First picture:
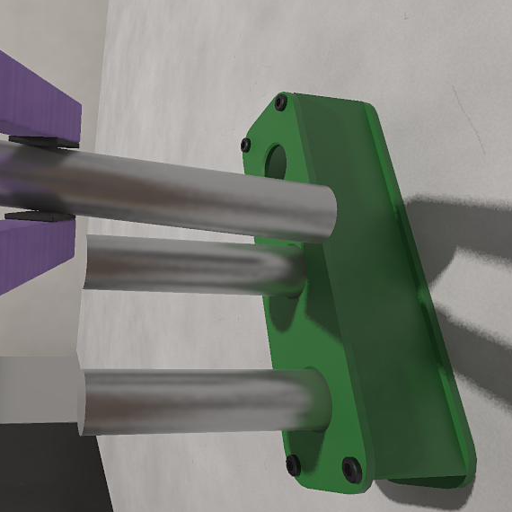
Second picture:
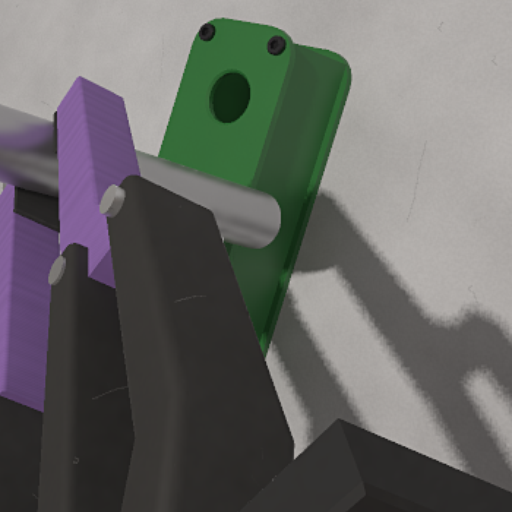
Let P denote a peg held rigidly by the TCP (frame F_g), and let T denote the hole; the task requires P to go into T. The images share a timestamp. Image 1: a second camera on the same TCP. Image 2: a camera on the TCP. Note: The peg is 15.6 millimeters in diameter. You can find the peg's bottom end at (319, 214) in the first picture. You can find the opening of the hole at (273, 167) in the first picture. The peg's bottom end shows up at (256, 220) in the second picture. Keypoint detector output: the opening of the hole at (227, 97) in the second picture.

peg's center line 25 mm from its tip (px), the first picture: (230, 203)
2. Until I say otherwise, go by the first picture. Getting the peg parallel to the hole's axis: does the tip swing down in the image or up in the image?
up
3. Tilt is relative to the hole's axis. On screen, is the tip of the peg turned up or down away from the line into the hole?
down
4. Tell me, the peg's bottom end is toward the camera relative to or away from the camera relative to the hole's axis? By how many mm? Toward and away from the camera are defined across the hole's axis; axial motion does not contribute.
39.3 mm toward
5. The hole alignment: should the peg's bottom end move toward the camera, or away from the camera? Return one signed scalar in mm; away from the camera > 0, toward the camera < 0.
39.3
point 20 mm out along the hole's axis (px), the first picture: (218, 162)
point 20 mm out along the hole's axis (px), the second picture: (182, 82)
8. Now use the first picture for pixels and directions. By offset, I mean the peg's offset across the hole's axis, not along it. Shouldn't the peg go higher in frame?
Yes
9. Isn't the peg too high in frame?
No
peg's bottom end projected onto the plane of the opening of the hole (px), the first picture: (340, 216)
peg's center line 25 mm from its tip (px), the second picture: (195, 201)
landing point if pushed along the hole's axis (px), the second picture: (270, 222)
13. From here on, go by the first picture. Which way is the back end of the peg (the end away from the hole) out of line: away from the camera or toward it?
Away from the camera
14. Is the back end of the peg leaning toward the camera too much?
No
